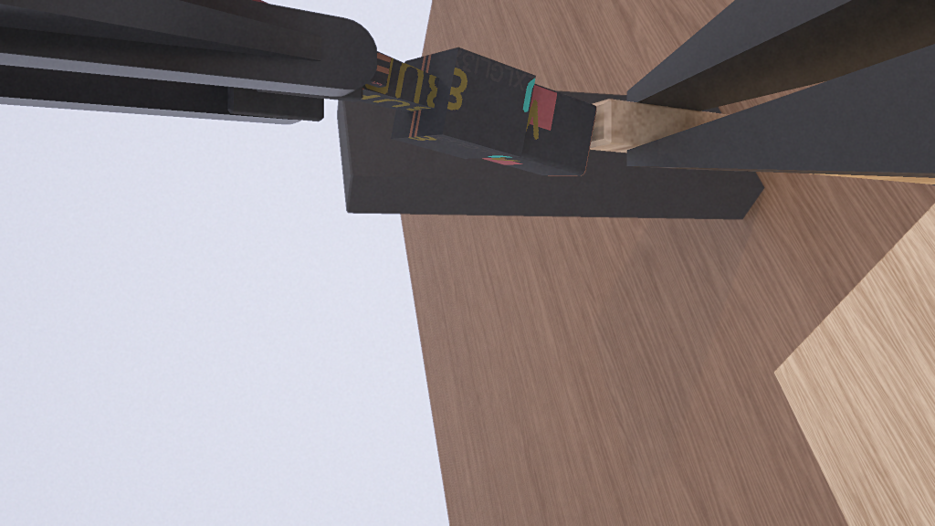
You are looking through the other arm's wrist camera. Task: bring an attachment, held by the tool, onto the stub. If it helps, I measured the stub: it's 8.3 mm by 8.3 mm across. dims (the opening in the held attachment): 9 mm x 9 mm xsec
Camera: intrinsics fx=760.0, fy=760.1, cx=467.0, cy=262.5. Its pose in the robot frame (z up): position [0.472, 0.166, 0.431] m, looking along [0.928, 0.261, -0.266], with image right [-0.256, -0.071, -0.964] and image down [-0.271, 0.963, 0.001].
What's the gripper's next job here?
Tilt the attachment's tail end 9° toward the bottom of the picture and 3° away from the viewer, pivoting on its leading end. Twist it 5° anticlockwise, as seen from its tail end. Shift the attachment 3.7 mm toward the top of the picture and 2.0 mm toward the viewer. Then slide it straight on.

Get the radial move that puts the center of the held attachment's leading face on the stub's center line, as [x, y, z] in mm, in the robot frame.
[-1.7, -3.8, -0.6]

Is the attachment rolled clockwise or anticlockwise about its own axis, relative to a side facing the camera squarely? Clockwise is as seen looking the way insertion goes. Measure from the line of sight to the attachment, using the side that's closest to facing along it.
anticlockwise

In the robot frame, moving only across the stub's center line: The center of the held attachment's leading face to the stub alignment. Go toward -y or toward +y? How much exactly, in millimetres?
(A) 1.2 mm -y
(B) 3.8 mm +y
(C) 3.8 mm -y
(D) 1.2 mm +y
C

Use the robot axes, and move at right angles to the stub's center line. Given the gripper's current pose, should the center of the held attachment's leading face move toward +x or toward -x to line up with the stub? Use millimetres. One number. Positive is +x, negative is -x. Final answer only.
-1.7

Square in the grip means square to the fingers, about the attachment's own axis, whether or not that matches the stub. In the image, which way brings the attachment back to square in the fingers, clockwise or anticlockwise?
anticlockwise

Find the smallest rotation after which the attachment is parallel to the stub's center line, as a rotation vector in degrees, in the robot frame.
[-9, 2, -2]

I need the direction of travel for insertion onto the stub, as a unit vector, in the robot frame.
[0.23, 0.06, -0.97]

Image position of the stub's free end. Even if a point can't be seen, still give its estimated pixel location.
(593, 124)

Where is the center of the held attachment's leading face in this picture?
(568, 141)

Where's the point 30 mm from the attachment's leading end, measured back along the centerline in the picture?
(433, 99)

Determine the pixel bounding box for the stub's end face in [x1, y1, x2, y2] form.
[581, 102, 604, 144]

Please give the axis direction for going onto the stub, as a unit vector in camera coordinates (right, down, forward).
[0.87, 0.00, 0.48]

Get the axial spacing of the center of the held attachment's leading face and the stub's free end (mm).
3.5 mm

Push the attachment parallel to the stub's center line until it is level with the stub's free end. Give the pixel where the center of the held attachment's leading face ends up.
(584, 143)

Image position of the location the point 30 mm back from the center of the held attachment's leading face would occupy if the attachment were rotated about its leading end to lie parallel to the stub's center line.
(424, 128)
